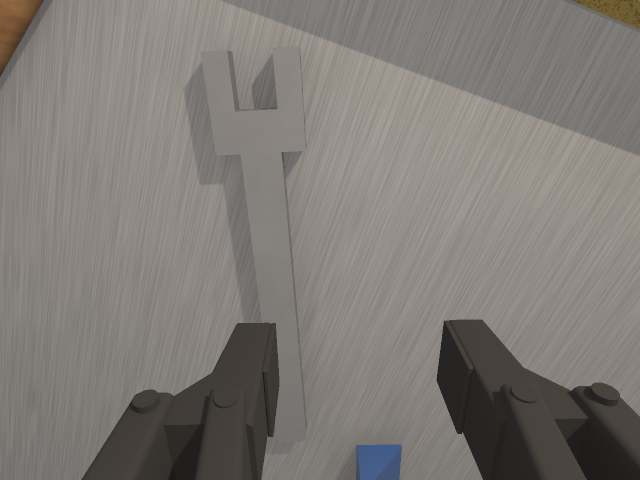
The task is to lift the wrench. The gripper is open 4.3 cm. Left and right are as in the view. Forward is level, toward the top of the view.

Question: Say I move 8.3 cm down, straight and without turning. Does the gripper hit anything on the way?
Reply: No
